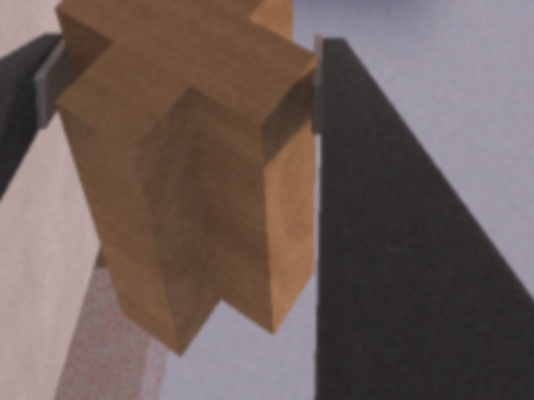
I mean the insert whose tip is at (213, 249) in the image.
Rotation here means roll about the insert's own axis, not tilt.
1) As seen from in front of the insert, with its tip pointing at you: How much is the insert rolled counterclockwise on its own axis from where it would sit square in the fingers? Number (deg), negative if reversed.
31
